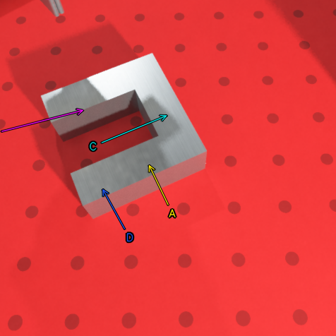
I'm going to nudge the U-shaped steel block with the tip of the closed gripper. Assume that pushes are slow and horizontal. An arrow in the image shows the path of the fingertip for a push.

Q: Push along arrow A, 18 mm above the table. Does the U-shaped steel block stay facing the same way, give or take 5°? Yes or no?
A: Yes
